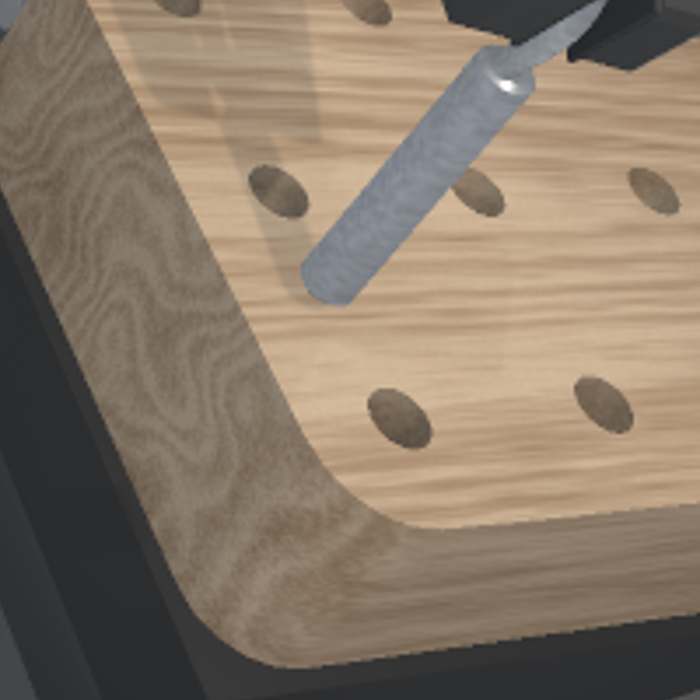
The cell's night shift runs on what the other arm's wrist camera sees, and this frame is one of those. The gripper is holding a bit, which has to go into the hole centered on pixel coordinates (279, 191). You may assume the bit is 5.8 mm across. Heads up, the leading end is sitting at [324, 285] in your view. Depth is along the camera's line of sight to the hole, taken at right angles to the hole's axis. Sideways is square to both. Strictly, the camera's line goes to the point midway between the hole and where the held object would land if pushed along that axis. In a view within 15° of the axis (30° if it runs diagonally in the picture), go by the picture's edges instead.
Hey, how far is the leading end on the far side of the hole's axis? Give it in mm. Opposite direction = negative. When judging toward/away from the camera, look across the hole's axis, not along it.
-10
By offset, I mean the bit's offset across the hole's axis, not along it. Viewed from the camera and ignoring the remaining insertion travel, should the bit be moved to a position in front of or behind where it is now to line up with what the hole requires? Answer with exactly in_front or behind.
behind
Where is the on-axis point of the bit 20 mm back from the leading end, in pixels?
[439, 149]
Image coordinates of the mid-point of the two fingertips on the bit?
[585, 30]
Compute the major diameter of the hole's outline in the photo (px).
69
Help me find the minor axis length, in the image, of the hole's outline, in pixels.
41
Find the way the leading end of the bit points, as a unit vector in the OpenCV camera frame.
[-0.41, 0.67, 0.62]
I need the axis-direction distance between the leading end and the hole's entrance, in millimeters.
2
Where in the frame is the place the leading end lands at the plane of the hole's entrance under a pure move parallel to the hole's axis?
[312, 299]
